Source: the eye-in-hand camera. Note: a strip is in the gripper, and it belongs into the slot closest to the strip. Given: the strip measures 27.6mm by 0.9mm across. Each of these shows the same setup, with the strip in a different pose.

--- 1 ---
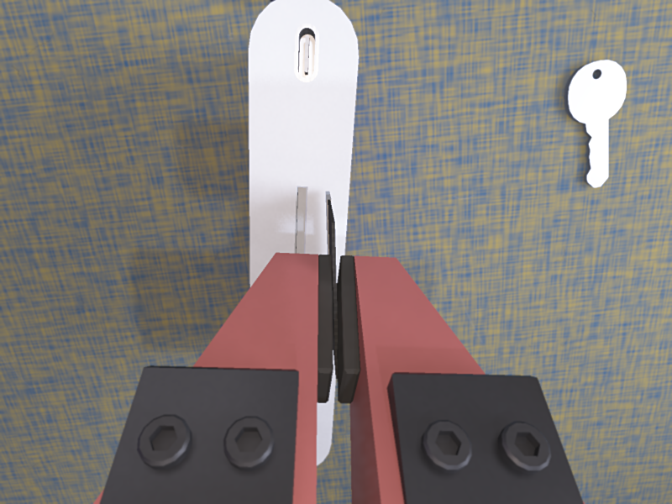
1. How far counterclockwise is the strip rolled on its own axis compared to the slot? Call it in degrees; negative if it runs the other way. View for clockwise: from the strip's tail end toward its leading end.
5
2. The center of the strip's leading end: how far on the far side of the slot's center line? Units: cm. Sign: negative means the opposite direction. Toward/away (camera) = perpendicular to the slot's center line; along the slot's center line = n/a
0.00
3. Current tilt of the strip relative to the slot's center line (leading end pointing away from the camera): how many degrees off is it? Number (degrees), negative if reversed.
0
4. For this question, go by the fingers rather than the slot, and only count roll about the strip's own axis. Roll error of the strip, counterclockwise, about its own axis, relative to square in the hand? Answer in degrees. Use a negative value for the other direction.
5
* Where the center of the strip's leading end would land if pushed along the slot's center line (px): (329, 250)
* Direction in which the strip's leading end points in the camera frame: [-0.04, -0.32, 0.94]

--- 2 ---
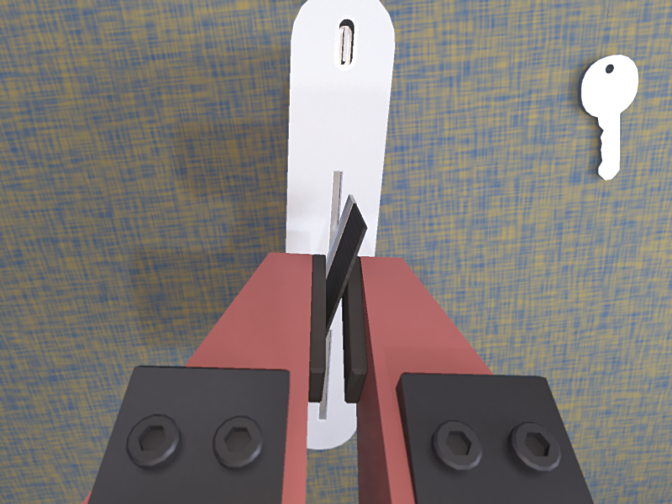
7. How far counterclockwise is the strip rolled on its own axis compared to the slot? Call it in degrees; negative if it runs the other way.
-15
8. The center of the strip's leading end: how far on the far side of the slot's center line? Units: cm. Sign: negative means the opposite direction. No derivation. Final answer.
0.26
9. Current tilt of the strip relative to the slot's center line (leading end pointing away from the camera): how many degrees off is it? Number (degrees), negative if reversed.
0
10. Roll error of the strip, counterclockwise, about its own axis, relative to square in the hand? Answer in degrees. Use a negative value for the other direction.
-16
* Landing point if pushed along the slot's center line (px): (329, 243)
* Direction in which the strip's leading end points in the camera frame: [-0.04, -0.32, 0.95]
